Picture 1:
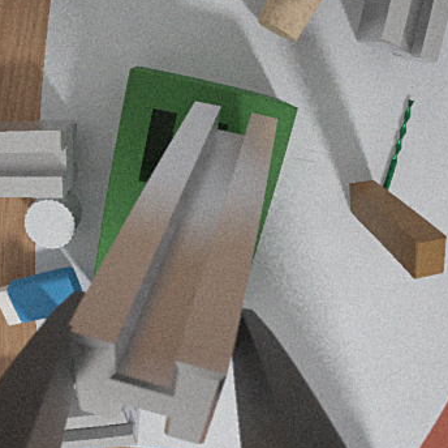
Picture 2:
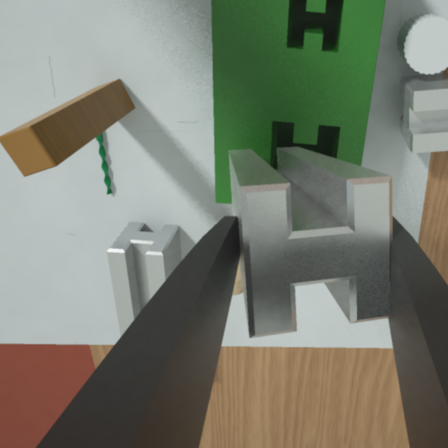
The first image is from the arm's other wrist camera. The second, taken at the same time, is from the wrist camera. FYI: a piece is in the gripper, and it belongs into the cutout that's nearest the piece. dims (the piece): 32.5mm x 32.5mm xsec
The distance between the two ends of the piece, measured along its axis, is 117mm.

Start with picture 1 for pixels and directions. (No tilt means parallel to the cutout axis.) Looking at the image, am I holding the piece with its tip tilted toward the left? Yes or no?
No

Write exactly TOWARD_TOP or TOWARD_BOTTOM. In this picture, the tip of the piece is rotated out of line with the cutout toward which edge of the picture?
TOWARD_TOP

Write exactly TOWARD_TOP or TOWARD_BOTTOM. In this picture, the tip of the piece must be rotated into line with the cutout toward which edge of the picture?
TOWARD_BOTTOM

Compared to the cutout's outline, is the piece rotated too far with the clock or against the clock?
against

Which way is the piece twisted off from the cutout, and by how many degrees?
Counterclockwise, 5°

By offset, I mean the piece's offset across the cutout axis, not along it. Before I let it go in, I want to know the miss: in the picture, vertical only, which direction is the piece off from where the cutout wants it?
Up

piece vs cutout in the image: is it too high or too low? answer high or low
high

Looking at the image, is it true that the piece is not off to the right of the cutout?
No

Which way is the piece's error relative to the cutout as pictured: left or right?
Right
